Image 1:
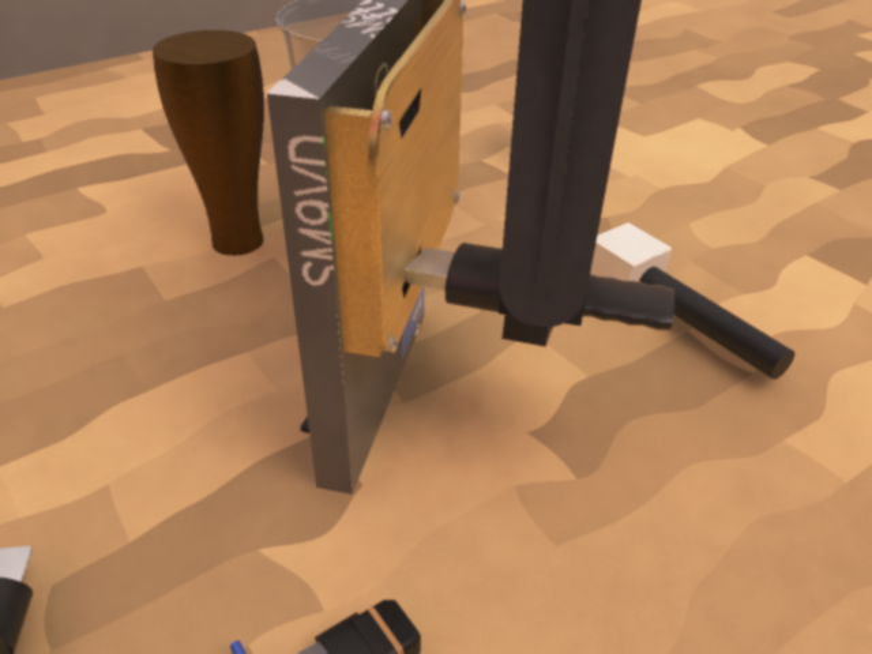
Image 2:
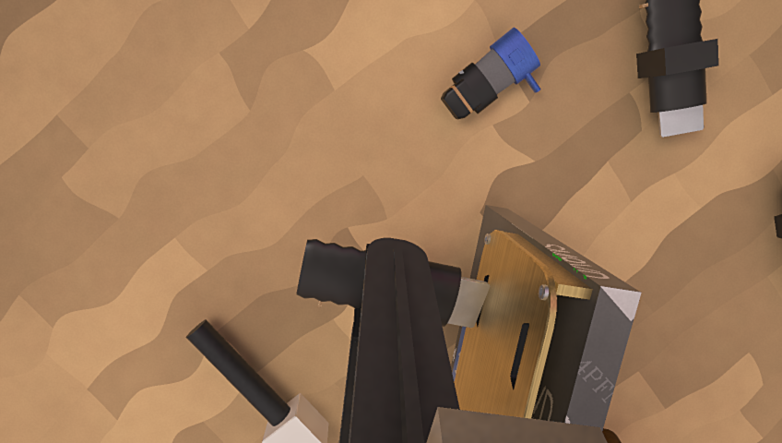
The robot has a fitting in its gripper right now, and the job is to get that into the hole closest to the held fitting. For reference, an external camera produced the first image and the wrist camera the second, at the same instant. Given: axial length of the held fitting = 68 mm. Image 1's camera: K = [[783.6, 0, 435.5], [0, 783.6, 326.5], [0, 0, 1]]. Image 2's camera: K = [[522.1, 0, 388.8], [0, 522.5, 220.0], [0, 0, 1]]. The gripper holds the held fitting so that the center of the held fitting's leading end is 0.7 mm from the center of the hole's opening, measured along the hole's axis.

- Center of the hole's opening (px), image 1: (412, 273)
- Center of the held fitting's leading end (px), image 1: (415, 265)
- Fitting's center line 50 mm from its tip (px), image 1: (599, 296)
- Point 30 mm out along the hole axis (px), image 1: (520, 289)
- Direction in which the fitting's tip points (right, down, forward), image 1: [-0.96, -0.18, 0.22]
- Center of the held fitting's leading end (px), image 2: (480, 303)
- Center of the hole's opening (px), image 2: (481, 299)
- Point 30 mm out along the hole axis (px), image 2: (404, 288)
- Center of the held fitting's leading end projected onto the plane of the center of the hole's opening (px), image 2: (482, 303)
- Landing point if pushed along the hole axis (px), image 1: (412, 265)

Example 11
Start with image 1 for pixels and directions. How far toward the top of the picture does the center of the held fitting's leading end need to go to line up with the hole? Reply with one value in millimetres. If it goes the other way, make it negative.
-2.2

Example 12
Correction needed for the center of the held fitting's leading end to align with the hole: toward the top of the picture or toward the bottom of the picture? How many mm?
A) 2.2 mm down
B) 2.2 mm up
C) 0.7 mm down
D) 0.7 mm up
A

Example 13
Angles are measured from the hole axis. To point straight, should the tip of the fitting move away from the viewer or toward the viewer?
toward

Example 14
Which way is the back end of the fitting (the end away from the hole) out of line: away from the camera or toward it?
Toward it

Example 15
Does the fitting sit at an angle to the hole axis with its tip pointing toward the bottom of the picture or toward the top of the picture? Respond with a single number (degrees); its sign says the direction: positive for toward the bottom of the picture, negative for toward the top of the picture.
-1

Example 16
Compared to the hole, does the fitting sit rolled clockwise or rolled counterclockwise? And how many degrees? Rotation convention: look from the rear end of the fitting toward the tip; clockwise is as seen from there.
Clockwise, 16°

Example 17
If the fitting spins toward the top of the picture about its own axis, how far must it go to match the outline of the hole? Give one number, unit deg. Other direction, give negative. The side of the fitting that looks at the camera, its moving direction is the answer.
-16
